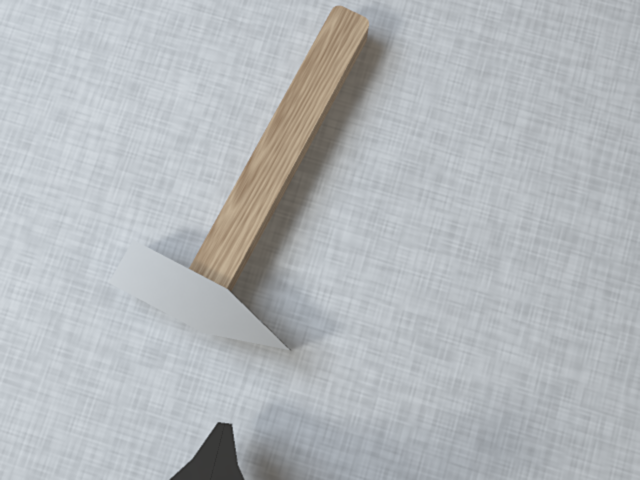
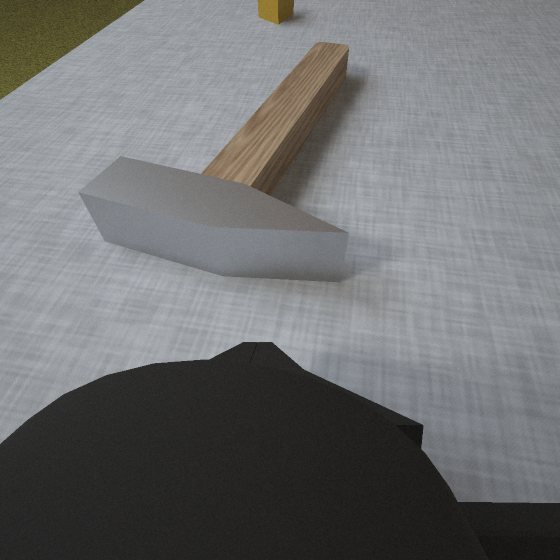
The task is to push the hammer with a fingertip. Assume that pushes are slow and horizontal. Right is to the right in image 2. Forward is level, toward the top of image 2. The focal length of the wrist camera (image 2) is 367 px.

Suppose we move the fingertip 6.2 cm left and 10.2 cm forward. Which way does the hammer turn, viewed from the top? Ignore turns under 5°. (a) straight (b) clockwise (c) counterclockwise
b
